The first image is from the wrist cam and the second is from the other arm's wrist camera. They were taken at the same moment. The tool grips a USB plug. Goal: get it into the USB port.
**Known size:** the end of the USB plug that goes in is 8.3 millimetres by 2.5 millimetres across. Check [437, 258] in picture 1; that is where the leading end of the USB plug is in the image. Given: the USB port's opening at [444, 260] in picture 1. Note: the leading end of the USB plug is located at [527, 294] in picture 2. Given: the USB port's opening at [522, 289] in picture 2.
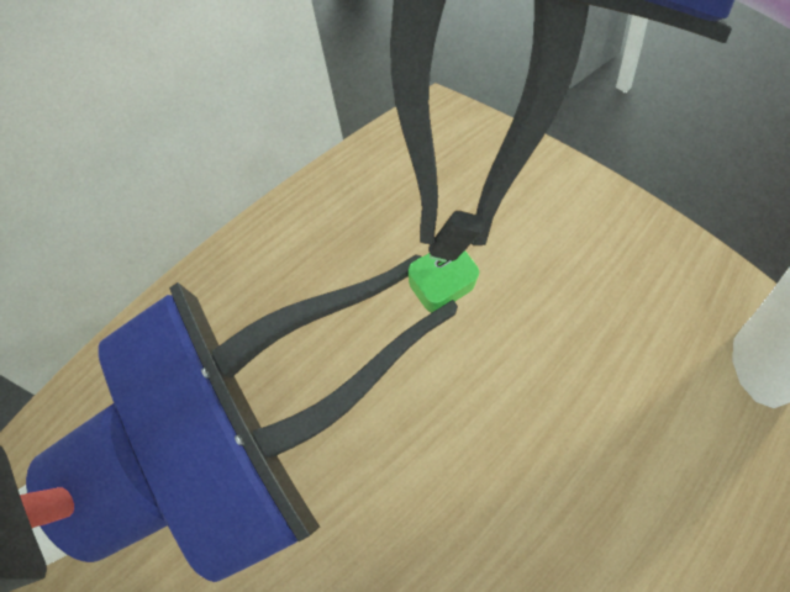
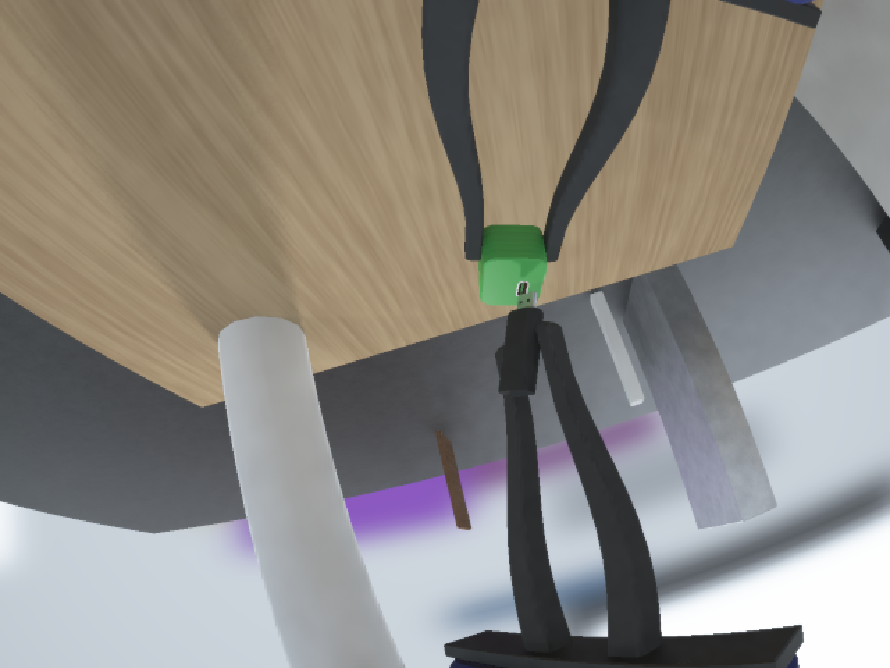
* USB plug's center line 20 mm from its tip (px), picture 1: [453, 239]
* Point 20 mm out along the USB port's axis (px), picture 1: [448, 240]
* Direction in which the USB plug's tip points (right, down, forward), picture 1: [-0.23, 0.31, 0.92]
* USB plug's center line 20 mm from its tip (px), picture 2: [521, 347]
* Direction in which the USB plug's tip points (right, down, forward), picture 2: [0.16, -0.93, 0.32]
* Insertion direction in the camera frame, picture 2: [0.00, -0.86, 0.51]
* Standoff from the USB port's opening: 4.6 mm
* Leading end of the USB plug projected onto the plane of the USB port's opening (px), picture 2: [526, 283]
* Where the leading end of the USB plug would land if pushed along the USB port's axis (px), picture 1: [437, 262]
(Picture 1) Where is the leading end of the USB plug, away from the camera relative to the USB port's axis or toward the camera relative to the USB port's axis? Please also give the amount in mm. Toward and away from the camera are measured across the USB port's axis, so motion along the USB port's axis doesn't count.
1.5 mm toward
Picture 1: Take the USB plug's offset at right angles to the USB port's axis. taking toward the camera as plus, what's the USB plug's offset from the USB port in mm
+1.5 mm
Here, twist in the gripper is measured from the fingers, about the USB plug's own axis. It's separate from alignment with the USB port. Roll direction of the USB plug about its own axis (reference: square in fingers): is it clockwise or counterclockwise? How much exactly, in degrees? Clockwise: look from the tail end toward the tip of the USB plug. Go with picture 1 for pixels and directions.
6.8 degrees clockwise
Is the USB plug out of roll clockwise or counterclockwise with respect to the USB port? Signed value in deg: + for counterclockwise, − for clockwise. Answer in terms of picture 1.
-40.5
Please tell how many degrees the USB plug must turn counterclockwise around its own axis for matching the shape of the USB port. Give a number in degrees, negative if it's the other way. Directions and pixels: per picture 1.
40.5
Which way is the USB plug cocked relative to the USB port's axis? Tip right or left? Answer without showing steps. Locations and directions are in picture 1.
Left
